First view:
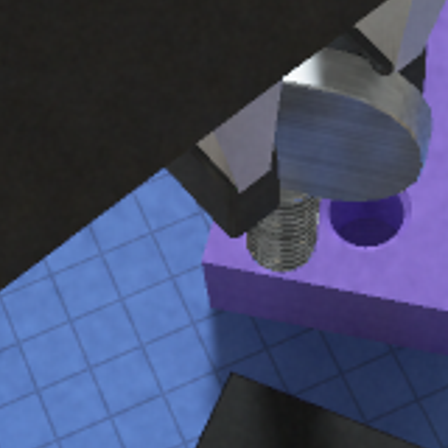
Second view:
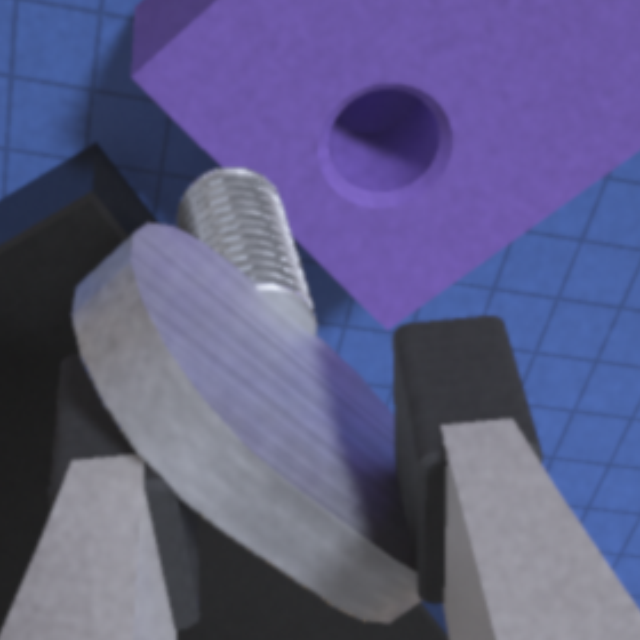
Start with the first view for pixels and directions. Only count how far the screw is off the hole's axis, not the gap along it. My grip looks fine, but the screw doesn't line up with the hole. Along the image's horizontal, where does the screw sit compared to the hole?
To the left of it.

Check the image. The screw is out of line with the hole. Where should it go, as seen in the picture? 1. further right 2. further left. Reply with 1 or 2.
1

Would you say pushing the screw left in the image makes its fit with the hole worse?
Yes

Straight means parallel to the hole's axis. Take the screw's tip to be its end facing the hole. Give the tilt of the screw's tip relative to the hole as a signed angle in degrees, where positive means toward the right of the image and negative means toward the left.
-4.3°

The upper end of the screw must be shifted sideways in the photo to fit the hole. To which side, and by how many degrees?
Left, 4.3°

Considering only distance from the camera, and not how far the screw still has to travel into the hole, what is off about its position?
It is too close to the camera

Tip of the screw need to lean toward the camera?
No
